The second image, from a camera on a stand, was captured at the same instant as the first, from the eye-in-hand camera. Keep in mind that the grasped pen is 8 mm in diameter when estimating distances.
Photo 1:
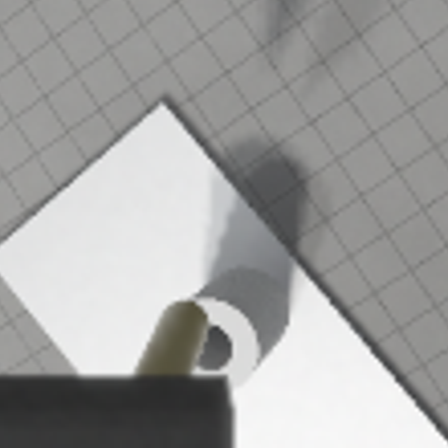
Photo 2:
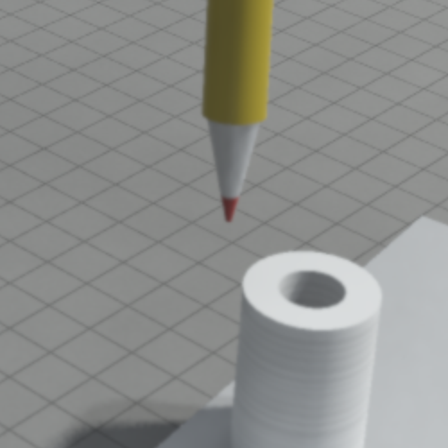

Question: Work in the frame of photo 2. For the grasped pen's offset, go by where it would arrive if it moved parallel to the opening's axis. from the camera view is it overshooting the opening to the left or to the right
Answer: to the left
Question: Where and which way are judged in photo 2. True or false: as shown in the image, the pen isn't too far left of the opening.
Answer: False
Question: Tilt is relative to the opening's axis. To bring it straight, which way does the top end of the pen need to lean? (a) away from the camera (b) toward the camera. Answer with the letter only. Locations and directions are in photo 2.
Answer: b
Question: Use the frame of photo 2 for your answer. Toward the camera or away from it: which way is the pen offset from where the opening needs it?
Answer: Toward
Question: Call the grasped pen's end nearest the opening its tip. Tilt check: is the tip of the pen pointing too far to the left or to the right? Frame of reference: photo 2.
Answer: right
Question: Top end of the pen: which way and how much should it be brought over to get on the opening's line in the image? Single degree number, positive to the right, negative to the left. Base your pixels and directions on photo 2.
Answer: 2°
